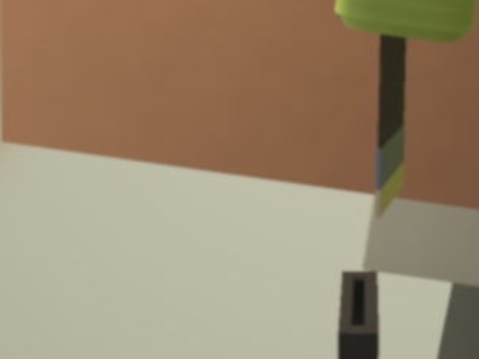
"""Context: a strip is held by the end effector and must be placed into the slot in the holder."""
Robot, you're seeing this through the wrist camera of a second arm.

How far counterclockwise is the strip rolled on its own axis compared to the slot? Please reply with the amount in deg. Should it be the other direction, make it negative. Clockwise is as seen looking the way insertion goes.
-21

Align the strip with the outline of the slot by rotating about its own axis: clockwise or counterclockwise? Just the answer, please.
Counterclockwise

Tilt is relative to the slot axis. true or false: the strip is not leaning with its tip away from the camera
false

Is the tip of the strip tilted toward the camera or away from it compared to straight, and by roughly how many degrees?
Away from the camera, 3°
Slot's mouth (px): [359, 299]
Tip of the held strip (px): [389, 200]
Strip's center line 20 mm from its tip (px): [393, 67]
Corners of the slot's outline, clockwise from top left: [354, 278], [365, 278], [364, 324], [352, 323]

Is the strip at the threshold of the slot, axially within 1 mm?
No
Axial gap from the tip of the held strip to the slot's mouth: 15.1 mm
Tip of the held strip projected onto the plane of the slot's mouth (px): [387, 300]
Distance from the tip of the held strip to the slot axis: 4.1 mm
